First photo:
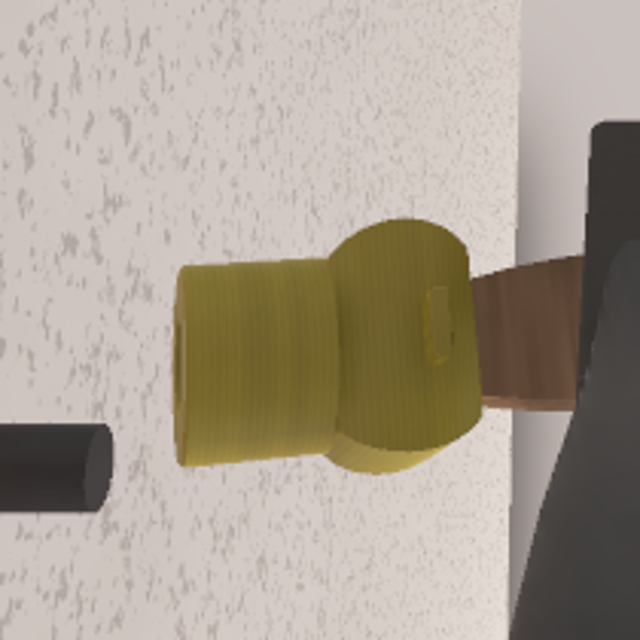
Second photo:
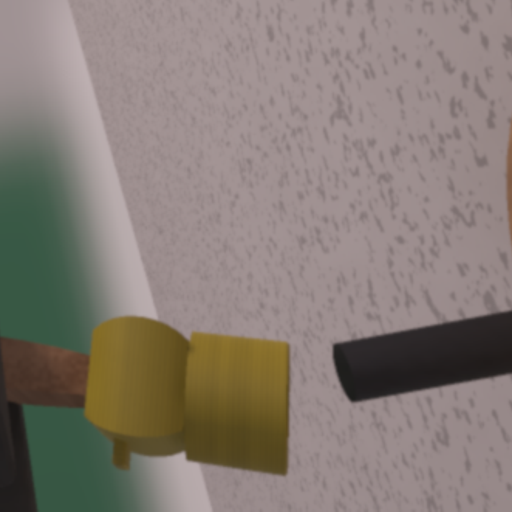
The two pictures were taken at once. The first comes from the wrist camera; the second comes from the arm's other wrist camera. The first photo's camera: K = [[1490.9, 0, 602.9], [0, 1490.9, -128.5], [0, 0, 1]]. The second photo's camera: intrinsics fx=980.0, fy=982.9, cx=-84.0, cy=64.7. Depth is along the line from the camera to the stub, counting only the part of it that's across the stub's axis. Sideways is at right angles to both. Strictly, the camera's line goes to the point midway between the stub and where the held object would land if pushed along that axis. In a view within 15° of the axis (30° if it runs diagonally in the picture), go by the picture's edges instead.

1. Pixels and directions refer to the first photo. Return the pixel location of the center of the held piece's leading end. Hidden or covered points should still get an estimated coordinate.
(178, 365)
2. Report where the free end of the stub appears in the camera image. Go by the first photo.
(99, 468)
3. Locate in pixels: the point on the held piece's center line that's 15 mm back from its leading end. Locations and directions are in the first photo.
(393, 348)
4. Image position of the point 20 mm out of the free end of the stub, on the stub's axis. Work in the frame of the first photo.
(393, 468)
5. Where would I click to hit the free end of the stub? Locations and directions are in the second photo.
(343, 372)
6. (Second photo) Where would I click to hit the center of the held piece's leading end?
(288, 408)
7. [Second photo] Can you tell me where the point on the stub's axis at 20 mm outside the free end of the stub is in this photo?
(143, 410)
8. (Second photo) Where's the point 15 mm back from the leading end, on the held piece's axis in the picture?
(142, 388)
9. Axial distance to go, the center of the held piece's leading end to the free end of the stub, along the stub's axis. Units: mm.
4.9 mm
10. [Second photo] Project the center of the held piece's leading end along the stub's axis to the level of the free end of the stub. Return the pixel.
(336, 399)
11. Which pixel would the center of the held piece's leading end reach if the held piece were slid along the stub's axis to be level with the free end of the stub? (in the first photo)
(108, 365)
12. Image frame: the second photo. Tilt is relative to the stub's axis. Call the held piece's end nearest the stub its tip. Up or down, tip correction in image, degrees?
Up 18°
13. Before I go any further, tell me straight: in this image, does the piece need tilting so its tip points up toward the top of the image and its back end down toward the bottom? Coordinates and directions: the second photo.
Yes
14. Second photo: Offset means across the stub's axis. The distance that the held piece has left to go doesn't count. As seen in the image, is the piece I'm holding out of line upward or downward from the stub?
downward
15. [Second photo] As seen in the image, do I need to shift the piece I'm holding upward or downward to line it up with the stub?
upward
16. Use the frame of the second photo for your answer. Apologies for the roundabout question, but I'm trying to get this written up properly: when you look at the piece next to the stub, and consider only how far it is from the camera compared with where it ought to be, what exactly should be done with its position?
Move it closer to the camera
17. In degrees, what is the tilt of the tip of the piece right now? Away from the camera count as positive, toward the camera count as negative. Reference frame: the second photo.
-11°
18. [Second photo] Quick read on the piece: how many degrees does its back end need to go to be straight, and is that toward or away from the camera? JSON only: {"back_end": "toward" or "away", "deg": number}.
{"back_end": "toward", "deg": 11}
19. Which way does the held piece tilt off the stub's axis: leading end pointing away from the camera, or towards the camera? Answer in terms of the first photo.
towards
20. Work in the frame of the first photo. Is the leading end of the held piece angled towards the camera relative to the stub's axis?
yes
